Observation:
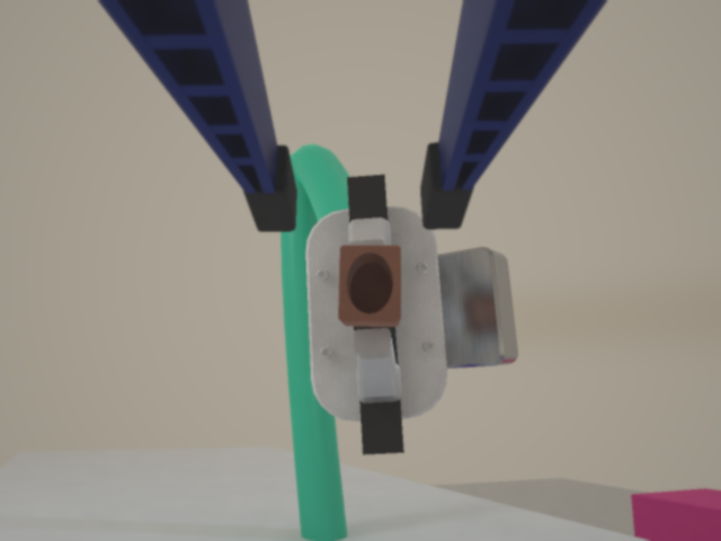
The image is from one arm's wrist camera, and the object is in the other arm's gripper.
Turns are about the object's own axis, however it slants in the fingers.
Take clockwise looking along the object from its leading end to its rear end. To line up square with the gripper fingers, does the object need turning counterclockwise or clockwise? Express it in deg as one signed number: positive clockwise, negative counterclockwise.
-4

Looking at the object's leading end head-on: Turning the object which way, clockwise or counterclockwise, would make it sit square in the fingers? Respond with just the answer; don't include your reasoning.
Counterclockwise
